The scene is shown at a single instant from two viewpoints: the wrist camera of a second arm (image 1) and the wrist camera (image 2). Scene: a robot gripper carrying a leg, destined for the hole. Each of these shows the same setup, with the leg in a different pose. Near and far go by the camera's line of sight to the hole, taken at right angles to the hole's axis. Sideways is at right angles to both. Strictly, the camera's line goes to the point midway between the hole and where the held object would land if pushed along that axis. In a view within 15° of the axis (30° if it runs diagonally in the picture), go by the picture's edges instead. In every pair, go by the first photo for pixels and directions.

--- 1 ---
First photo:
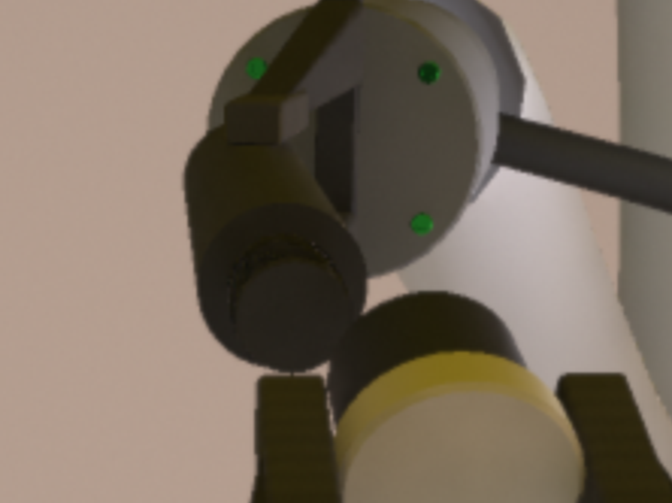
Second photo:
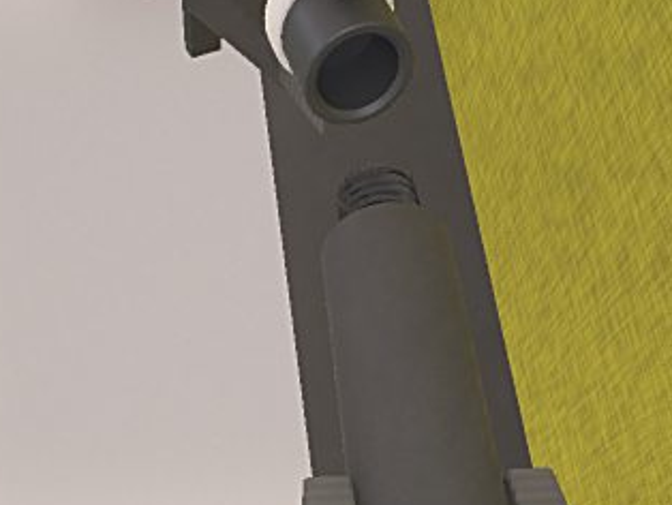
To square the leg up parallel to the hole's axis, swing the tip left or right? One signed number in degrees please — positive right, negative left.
-4
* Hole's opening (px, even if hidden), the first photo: [422, 375]

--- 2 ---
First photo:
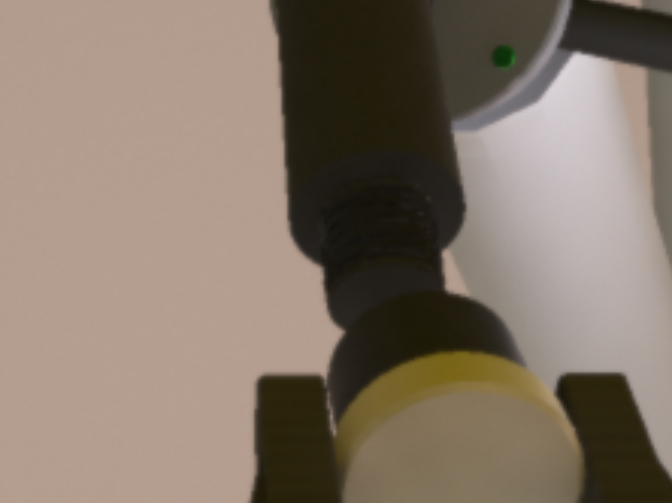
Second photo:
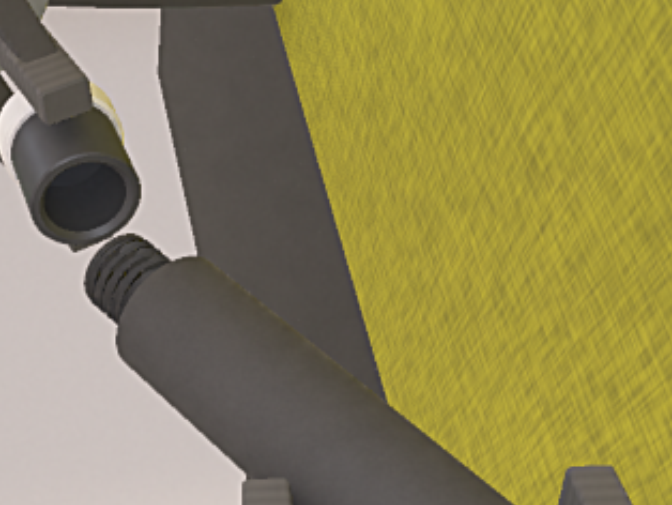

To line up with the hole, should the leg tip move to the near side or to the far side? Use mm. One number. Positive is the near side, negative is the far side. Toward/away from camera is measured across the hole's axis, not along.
-1.1

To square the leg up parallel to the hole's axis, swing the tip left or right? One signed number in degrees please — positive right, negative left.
8
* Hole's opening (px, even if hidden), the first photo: [422, 375]

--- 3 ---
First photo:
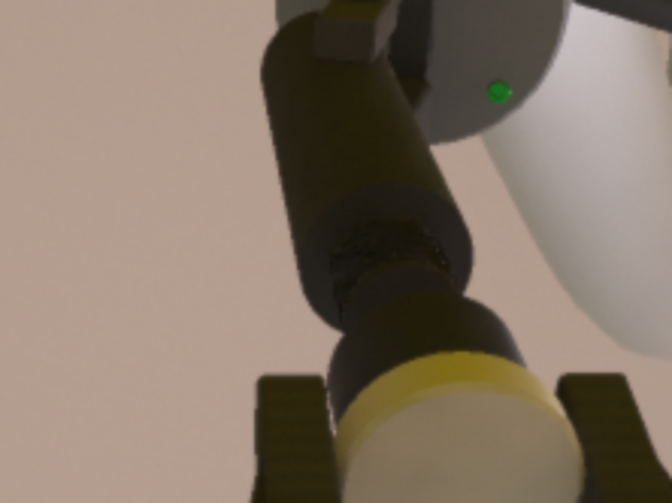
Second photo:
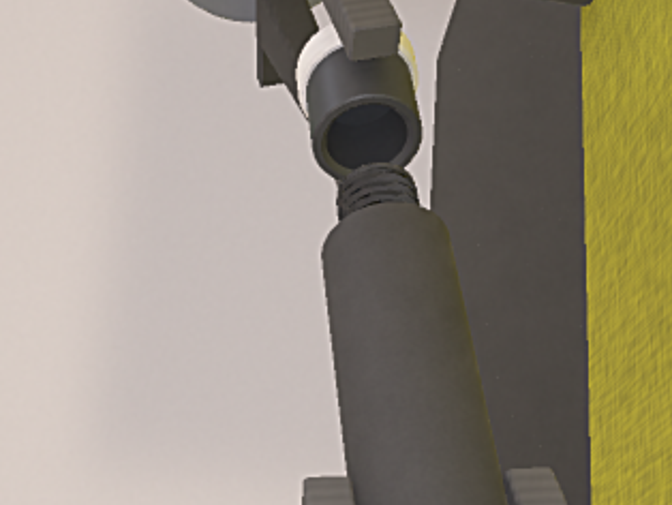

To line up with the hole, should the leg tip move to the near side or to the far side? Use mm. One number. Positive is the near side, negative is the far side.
0.0

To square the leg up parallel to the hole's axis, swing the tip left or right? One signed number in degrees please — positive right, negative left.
0
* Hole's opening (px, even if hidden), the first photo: [422, 375]

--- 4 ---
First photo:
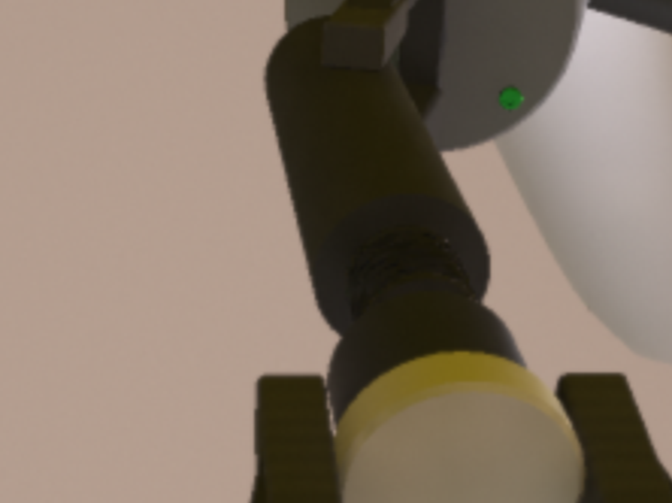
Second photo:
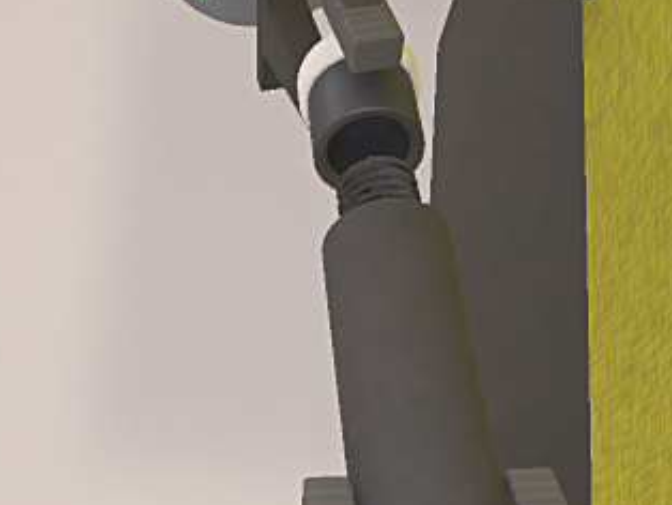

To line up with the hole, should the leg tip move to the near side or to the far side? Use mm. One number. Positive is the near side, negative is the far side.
0.7

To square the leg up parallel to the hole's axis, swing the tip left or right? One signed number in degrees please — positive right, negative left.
-1
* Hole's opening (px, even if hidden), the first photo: [422, 375]

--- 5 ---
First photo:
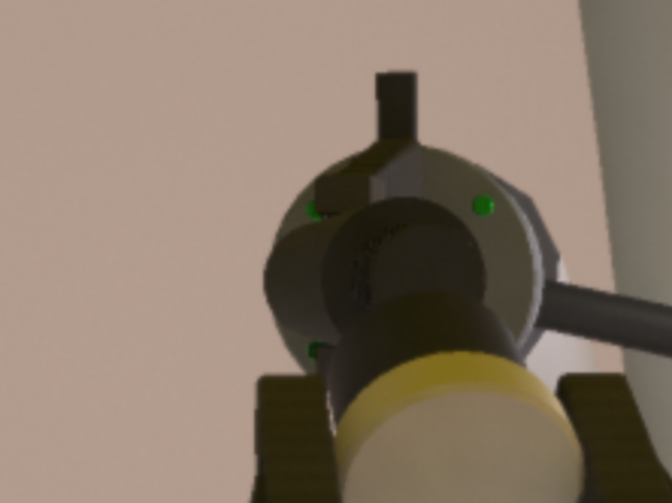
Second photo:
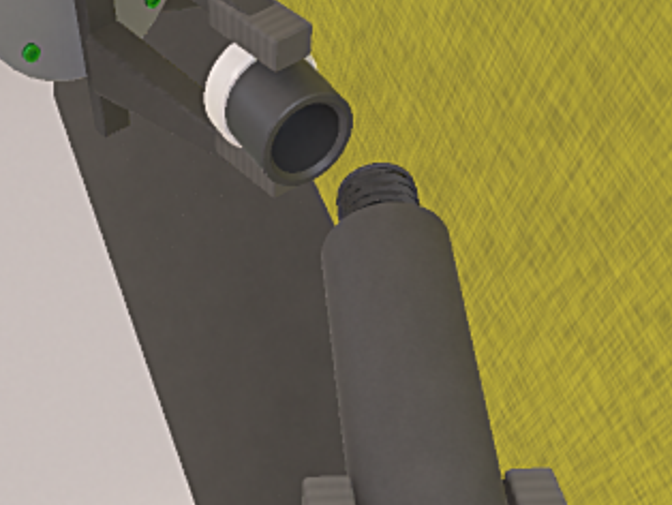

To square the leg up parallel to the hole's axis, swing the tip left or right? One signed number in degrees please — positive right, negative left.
-11
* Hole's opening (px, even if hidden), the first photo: [422, 375]
